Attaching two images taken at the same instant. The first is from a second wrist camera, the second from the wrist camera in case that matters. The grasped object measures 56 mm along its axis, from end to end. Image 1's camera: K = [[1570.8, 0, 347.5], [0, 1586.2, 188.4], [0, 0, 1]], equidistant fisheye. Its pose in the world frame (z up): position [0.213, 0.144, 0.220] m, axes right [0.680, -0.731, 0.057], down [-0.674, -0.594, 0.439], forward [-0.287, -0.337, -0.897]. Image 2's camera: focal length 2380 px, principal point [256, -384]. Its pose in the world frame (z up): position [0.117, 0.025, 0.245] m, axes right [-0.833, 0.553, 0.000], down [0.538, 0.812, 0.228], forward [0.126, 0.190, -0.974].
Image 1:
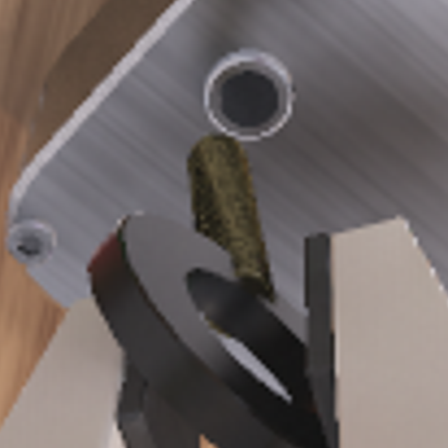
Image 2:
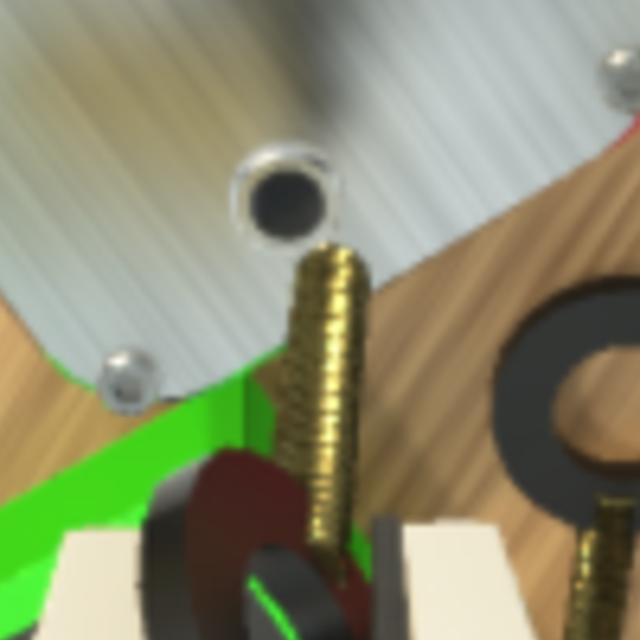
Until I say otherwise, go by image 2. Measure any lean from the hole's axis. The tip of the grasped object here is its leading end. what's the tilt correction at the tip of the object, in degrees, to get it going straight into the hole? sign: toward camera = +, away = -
-4°
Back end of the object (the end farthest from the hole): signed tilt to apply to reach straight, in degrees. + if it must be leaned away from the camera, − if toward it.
-4°
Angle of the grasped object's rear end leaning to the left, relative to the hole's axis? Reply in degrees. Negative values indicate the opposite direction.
+5
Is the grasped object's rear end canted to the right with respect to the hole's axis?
no
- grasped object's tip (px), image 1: [217, 160]
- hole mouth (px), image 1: [248, 99]
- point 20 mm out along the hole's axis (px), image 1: [248, 183]
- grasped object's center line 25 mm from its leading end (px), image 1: [232, 262]
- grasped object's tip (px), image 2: [332, 275]
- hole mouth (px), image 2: [287, 205]
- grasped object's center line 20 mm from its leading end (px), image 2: [315, 440]
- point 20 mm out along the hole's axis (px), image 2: [291, 334]
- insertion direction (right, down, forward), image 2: [0.00, -0.23, 0.97]
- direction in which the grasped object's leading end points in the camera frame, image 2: [0.09, -0.30, 0.95]
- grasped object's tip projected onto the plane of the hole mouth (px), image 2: [328, 200]
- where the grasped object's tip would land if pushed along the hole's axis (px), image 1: [219, 110]
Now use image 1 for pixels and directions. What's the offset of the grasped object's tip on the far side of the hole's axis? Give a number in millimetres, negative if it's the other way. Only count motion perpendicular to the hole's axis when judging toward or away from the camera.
+1
